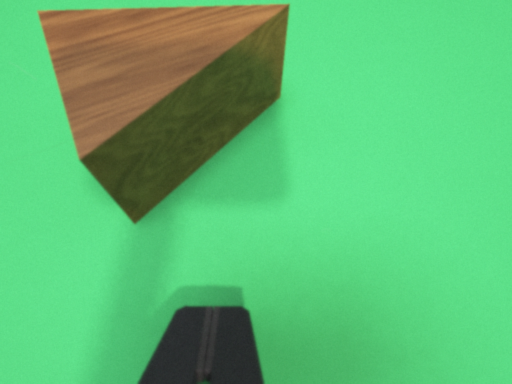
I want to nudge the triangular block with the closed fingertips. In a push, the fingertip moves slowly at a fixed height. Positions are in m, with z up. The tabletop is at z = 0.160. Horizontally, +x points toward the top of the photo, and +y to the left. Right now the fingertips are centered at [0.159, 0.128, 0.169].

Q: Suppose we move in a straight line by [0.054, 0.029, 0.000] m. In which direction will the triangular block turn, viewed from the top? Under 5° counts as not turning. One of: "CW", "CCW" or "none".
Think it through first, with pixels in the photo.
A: The push goes from [213, 310] to [131, 133].
In the photo, it goes mostly up.
The center of mass is at [159, 99]. Projected to the push's height, it's at [166, 120].
The push's line passes left of the center of mass.
Pushing up, left of the center of mass, turns it clockwise.
Answer: CW

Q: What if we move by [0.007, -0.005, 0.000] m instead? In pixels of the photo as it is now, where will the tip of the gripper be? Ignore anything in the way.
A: [233, 283]

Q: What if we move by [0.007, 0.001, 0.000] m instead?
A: [213, 281]
